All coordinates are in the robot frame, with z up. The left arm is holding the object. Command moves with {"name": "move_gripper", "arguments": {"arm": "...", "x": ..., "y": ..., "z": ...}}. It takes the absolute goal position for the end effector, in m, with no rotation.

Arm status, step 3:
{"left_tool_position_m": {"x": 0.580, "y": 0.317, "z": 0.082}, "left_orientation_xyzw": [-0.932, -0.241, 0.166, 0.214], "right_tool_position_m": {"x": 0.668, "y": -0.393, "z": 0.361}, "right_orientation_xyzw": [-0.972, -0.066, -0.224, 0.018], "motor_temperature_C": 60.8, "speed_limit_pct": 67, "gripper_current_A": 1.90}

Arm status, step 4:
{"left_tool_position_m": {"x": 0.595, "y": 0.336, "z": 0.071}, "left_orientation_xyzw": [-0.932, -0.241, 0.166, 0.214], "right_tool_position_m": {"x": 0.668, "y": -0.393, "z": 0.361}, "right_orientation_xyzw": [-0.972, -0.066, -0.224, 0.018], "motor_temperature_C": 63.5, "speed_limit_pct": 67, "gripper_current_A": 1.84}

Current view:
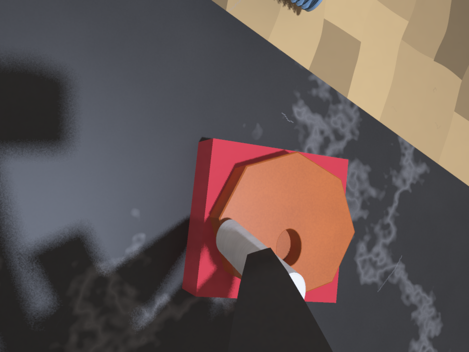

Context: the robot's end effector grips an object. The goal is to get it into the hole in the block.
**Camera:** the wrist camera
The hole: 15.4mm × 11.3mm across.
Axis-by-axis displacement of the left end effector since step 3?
{"x": 0.015, "y": 0.019, "z": -0.011}

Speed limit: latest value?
67%

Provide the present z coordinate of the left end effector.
0.071
